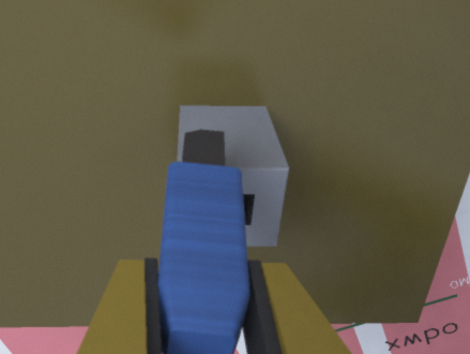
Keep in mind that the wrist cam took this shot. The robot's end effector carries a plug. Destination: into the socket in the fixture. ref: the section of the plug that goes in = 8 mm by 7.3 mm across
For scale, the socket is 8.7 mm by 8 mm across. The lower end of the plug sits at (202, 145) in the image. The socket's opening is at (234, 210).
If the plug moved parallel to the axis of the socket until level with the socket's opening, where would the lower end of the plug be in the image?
(200, 133)

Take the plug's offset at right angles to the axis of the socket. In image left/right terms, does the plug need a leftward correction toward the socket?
No

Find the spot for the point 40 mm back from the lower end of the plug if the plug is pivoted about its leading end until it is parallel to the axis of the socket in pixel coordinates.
(233, 322)

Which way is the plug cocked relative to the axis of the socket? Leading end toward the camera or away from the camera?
Toward

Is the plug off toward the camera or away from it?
toward

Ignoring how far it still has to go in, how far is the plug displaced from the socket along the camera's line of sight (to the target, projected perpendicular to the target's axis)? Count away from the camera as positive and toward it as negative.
-21.1 mm
